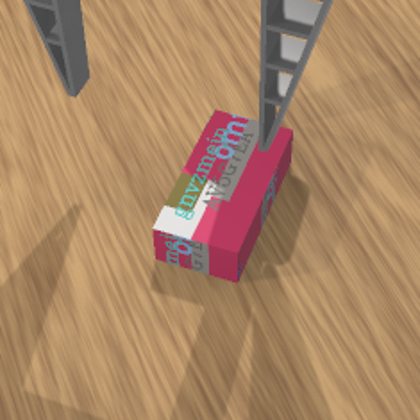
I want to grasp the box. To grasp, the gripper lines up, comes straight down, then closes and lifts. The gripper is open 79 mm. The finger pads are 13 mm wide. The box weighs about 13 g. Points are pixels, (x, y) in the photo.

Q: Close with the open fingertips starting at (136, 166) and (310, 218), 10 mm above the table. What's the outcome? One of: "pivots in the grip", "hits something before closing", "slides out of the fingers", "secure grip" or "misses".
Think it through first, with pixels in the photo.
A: Way in: clear.
The fingers overlap it by 10 mm from their tips.
Width at the pads: 35 mm
Once gripped, the pads press on it head-on.
Weight: about 13 g
Center of mass: (225, 193), 1 mm horizontally from the middle of where it's gripped
The pads can hold that.
Answer: secure grip
